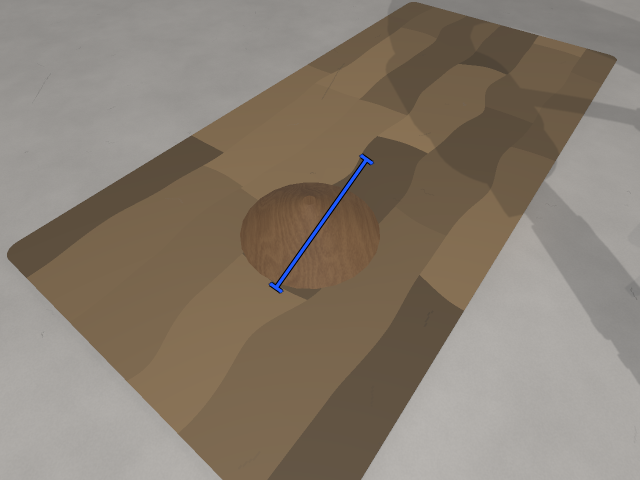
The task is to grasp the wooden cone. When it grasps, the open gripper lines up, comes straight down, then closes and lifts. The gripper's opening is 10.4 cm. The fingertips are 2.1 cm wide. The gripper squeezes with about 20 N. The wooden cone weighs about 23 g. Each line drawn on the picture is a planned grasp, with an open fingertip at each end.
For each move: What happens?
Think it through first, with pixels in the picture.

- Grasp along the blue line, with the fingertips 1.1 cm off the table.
Open fingertips: [276, 287] and [366, 159]
Way in: clear.
The fingers overlap it by 1.2 cm from their tips.
They meet a corner or a slope.
That's too steep for friction to hold.
Answer: It slips out of the fingers as they lift.
